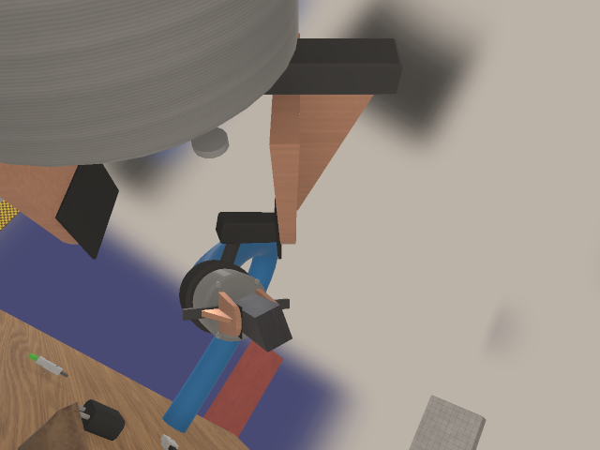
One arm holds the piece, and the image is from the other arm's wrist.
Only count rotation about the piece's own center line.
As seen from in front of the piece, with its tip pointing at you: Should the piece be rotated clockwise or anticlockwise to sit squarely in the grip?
Clockwise

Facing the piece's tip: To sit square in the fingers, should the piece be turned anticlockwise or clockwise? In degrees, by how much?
20° clockwise
